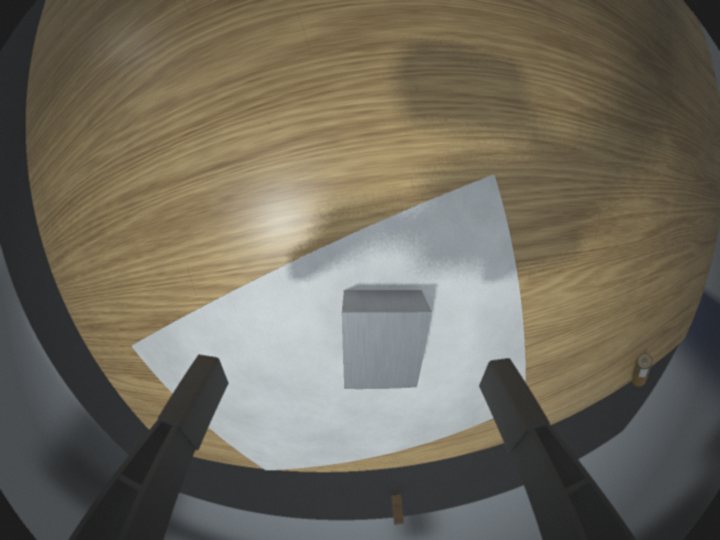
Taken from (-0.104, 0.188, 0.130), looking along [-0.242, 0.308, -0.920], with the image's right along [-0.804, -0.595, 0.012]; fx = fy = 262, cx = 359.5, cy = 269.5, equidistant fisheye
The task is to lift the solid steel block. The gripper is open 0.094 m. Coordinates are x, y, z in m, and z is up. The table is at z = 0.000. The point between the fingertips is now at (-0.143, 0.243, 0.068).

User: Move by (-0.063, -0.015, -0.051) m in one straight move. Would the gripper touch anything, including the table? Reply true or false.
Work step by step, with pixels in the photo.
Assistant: Path of the gripper's tip: (353, 381) to (458, 339)
Height above the table: 0.068 m to 0.017 m
After 0.073 m, a finger hits the solid steel block at (364, 335).
Answer: true
